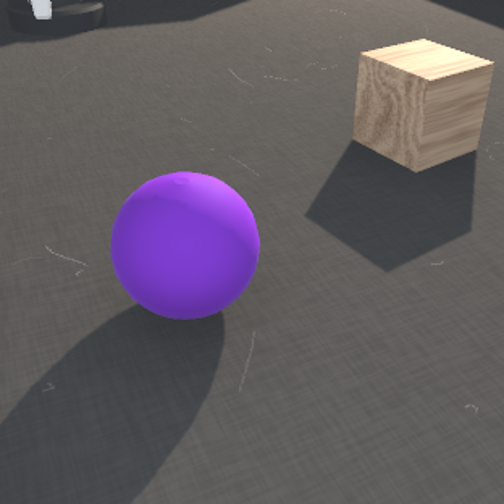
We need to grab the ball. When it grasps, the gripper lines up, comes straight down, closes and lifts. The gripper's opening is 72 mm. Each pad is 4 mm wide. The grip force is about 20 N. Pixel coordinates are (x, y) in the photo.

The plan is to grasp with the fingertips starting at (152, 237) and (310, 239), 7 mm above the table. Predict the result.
The fingers miss it, and close on air.
